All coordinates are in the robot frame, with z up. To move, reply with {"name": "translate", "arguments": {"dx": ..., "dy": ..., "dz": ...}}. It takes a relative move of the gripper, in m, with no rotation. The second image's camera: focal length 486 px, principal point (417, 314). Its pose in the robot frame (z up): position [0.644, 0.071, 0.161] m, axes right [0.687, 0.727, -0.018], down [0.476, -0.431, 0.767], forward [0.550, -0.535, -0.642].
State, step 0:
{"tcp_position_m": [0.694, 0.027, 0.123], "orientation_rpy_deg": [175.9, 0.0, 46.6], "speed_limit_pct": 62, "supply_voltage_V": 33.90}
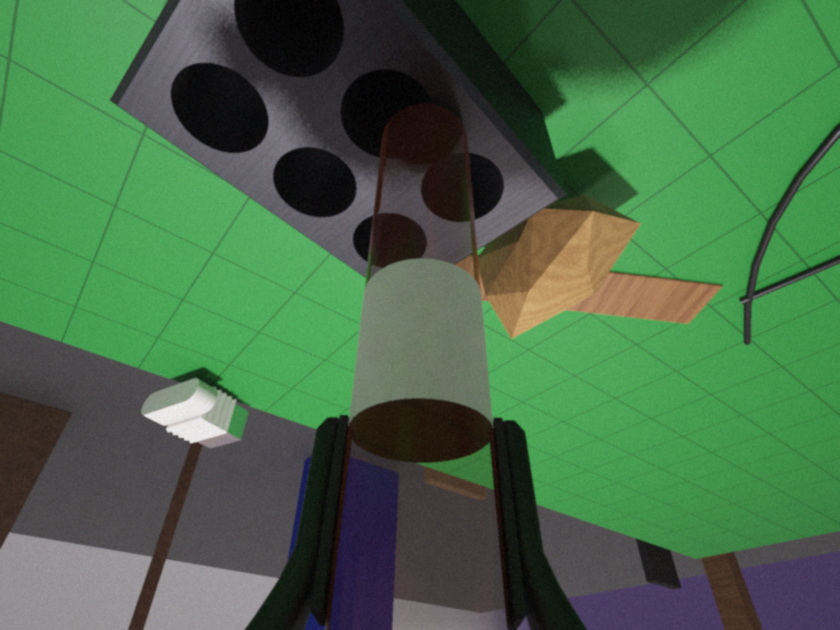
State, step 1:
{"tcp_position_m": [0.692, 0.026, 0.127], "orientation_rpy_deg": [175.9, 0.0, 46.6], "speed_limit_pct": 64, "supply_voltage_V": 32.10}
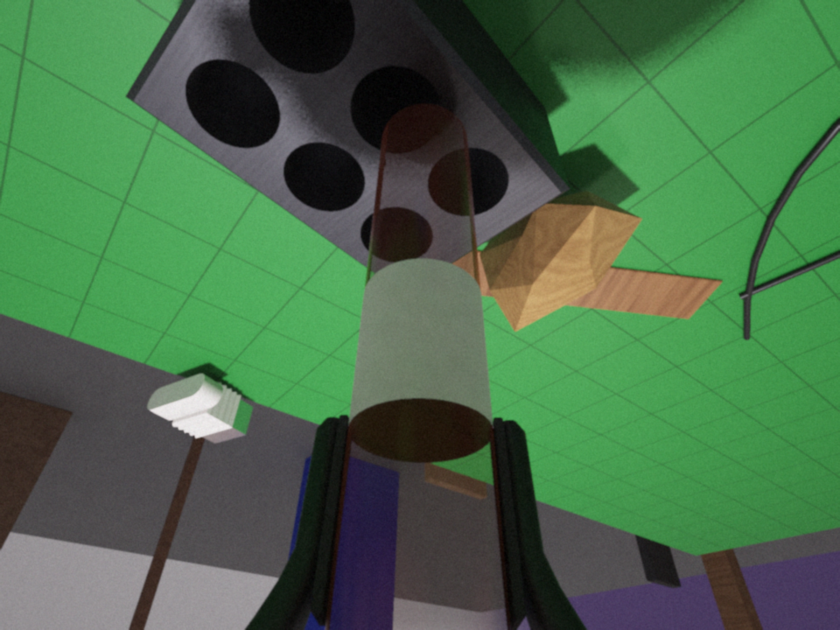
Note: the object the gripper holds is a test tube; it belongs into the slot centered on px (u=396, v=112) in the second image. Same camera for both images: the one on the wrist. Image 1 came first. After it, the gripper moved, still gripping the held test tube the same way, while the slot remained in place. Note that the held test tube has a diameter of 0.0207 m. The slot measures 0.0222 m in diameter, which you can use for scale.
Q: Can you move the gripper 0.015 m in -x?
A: {"name": "translate", "arguments": {"dx": -0.015, "dy": 0.000, "dz": 0.000}}

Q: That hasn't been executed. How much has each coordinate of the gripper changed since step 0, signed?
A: [-0.002, -0.001, 0.004]

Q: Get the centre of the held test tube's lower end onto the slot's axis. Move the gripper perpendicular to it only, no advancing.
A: {"name": "translate", "arguments": {"dx": -0.008, "dy": -0.002, "dz": 0.000}}
